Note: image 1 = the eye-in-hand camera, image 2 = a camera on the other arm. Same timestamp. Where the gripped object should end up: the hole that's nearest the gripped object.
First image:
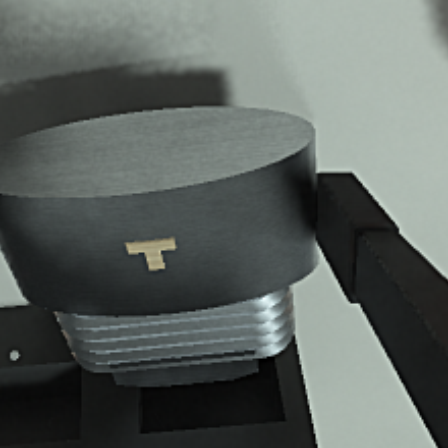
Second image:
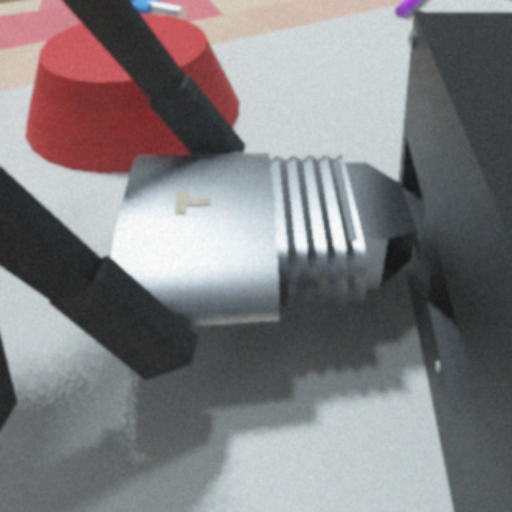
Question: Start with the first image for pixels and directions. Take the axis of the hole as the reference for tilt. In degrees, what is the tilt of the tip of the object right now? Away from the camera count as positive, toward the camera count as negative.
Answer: +2.8°
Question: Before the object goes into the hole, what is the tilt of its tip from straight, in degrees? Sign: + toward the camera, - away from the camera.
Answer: -2.8°
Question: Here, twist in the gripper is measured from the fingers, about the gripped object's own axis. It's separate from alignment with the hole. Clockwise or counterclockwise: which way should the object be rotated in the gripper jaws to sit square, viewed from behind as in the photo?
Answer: Clockwise
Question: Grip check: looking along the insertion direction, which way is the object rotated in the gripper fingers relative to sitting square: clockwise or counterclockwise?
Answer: Counterclockwise
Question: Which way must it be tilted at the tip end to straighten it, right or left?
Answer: left
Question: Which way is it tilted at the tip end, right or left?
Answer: right
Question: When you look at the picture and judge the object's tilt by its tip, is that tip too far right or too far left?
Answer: The tip is too far right.
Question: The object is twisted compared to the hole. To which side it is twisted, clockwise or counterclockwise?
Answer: Clockwise
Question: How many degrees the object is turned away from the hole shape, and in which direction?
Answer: 2.2° clockwise
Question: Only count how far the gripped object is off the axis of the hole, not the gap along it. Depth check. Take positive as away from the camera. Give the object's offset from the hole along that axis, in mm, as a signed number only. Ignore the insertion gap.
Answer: +5.5
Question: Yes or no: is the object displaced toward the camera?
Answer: No
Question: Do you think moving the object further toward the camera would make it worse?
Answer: No
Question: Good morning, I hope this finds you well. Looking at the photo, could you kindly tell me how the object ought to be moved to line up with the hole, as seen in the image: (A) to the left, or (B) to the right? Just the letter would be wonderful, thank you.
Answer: B
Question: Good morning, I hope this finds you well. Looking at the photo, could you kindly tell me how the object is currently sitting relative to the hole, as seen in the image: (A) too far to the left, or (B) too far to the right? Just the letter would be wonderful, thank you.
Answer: A
